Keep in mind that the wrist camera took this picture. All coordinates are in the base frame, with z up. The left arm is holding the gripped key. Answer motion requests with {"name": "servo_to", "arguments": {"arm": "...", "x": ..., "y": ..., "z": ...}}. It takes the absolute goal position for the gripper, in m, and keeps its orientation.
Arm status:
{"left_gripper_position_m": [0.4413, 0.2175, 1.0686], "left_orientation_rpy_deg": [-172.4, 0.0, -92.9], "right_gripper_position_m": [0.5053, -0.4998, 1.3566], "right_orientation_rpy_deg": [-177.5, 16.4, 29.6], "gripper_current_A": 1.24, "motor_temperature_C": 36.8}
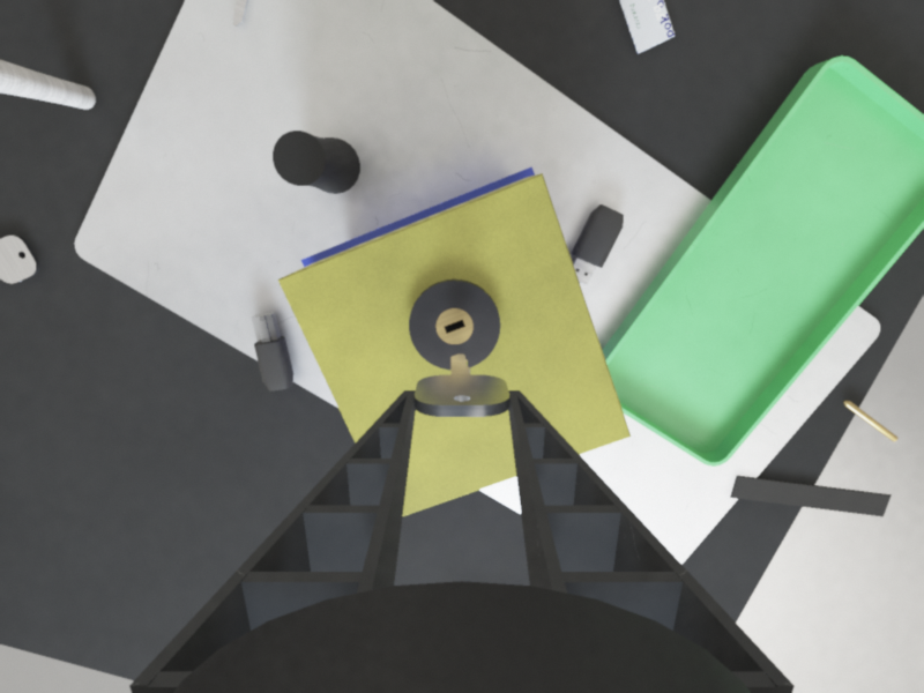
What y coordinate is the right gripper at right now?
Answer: -0.4998 m
